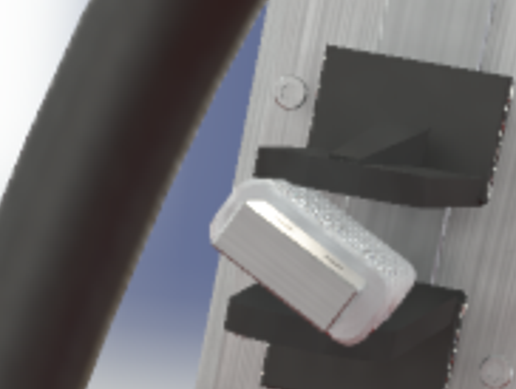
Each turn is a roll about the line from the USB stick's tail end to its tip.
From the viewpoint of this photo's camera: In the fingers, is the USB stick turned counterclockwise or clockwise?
clockwise
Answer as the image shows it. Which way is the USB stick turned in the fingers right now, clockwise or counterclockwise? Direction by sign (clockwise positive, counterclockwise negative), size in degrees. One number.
+26
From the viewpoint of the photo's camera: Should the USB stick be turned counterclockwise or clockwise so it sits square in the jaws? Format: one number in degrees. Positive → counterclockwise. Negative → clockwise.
+26
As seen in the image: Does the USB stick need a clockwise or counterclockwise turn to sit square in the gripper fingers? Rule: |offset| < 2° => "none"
counterclockwise
